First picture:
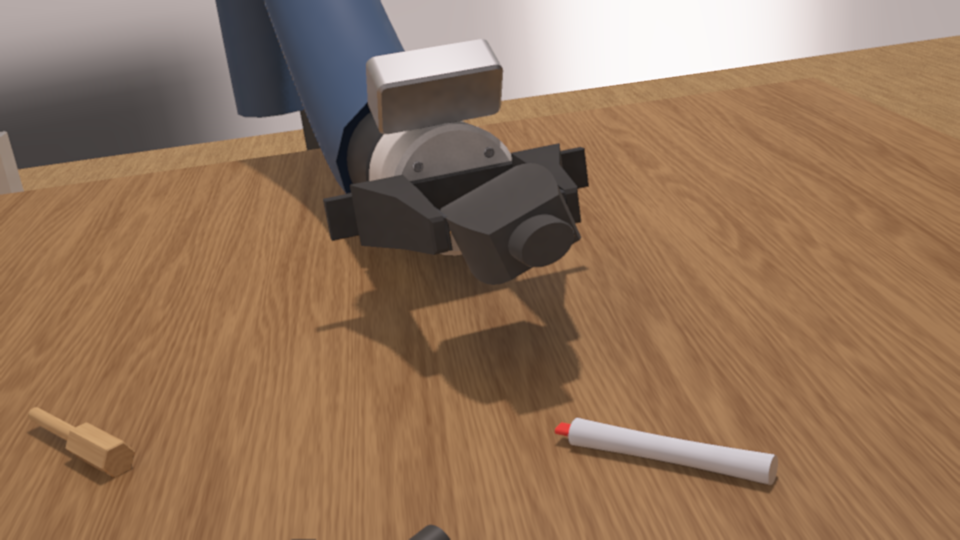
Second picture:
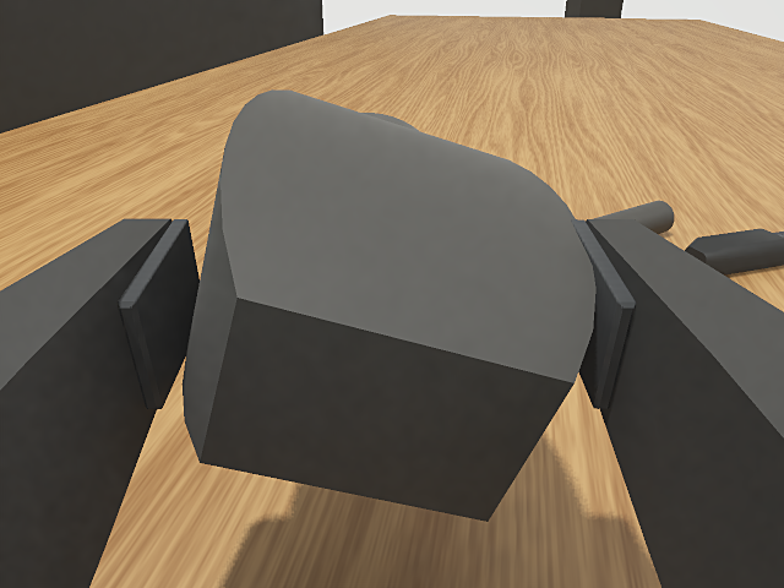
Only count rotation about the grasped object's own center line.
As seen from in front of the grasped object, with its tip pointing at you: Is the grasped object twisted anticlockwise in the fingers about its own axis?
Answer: yes
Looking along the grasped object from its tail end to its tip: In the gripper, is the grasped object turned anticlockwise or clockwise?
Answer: clockwise
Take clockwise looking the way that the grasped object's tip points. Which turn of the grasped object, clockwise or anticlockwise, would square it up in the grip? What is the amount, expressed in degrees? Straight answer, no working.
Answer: anticlockwise, 18°
